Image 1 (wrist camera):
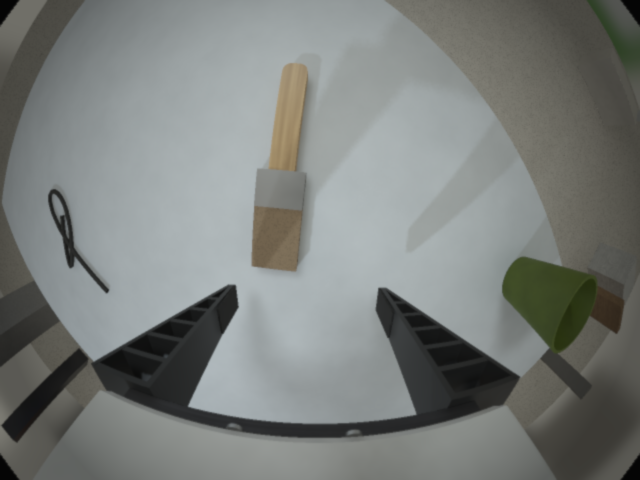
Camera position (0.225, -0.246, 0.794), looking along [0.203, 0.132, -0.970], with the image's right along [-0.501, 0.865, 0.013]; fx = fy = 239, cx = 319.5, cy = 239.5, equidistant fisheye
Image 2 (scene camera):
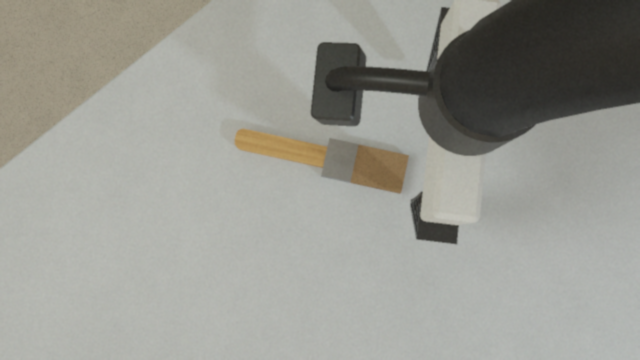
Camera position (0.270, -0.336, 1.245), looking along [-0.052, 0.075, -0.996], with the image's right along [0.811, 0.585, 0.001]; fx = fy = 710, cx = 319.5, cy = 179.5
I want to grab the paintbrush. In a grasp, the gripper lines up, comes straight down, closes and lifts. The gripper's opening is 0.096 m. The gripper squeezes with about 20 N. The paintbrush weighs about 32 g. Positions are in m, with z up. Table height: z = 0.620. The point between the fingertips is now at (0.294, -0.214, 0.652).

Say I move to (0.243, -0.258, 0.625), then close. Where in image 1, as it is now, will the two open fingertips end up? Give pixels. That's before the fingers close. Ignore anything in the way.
(225, 196) and (356, 197)

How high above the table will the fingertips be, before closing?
0.005 m

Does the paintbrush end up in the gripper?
Yes.
